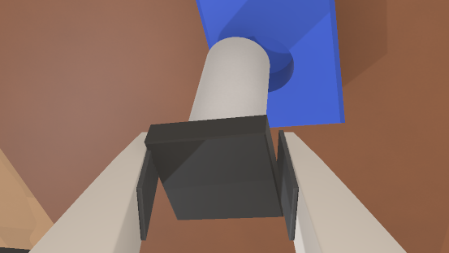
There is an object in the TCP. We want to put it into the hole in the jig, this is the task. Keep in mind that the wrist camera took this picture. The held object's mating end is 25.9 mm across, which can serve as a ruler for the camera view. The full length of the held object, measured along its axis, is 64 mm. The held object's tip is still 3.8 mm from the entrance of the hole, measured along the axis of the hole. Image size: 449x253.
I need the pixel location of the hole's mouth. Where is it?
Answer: (259, 65)
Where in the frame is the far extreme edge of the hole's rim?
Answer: (254, 92)
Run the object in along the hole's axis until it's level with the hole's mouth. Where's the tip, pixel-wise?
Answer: (239, 57)
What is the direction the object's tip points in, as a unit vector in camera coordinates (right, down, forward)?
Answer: [0.14, -0.59, 0.79]
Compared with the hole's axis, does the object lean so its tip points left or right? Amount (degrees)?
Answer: Left, 1.3 degrees
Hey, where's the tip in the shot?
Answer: (238, 62)
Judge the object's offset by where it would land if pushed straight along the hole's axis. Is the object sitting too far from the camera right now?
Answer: No
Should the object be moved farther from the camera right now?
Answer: Yes
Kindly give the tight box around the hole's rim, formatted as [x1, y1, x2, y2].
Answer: [225, 35, 294, 92]
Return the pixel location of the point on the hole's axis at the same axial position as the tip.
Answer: (258, 70)
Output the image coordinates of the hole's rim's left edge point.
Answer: (226, 59)
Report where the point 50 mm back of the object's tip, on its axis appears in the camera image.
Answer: (222, 148)
